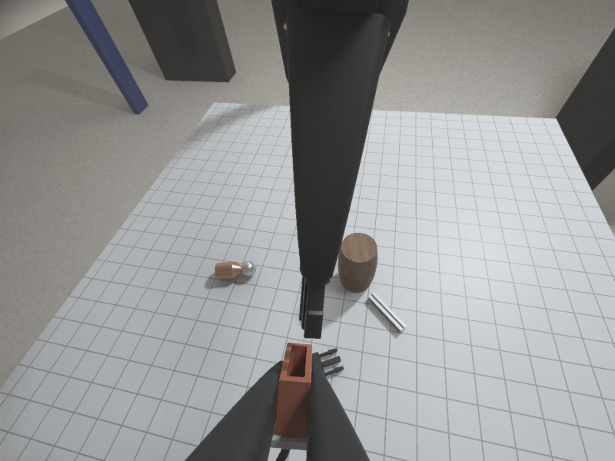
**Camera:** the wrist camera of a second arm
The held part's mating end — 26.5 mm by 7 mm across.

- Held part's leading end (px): (309, 327)
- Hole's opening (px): (297, 359)
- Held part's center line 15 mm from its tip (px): (311, 294)
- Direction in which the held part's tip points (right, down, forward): [-0.08, 1.00, 0.03]
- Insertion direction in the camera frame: [-0.08, 0.99, 0.08]
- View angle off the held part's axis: 70.3°
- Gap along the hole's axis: 15.2 mm
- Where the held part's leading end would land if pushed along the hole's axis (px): (306, 360)
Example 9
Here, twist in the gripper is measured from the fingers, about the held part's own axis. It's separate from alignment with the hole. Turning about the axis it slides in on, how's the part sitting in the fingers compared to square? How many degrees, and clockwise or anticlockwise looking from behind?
8.5 degrees anticlockwise
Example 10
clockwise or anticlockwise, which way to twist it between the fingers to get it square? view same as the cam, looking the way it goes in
clockwise
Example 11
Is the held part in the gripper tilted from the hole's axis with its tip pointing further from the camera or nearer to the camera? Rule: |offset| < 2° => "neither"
Nearer
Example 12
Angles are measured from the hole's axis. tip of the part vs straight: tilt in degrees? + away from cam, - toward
-3.0°
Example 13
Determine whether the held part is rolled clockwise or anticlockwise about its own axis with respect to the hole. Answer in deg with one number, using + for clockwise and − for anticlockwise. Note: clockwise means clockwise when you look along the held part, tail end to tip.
-8.5
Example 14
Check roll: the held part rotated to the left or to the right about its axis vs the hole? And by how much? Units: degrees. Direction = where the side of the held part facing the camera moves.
8.5° right
